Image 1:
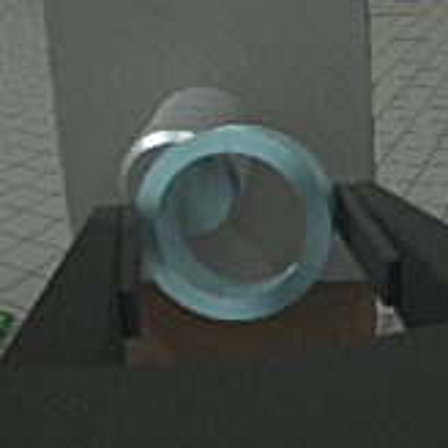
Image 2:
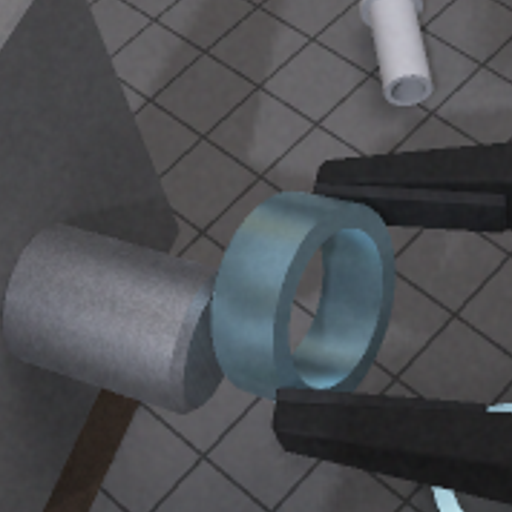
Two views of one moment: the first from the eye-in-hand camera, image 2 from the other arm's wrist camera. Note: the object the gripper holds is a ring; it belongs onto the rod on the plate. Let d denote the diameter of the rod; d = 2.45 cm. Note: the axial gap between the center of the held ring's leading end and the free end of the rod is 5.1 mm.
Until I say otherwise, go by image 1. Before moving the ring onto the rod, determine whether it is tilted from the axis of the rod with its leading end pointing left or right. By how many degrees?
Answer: Right, 11°
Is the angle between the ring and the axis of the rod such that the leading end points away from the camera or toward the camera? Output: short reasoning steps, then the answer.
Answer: Leading end at (244, 214)
10 mm back along its center line: (232, 224)
If it were straight, that would be at (238, 238)
The difference has a component of 10.9 px toward the camera
At about 4.92 px/mm, that's 10.9 / 4.92 = 2.2 mm
Its tail end leans asin(2.2 / 10) = 13° that way, so its leading end points away from the camera
Answer: Away
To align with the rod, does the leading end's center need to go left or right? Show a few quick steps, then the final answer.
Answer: Leading end at (244, 214), rod at (177, 191)
Gap along the axis ≈ 5.1 mm
Pushed straight on, it lands at (247, 203)
Its miss has a component of 70.0 px right
Scale that way ≈ 5.16 px/mm
Offset = 70.0 / 5.16 = 13.6 mm
Answer: Left
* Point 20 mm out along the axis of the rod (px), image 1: (155, 236)
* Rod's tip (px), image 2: (213, 345)
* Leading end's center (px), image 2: (276, 293)
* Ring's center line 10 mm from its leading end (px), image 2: (326, 305)
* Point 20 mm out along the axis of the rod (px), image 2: (328, 382)
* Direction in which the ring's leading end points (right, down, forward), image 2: [-0.85, -0.27, 0.45]
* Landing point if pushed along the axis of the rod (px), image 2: (249, 284)
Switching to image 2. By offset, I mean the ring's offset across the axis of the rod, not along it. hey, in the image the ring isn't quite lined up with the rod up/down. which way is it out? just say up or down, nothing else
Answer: up
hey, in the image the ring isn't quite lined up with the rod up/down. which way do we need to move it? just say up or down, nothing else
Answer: down
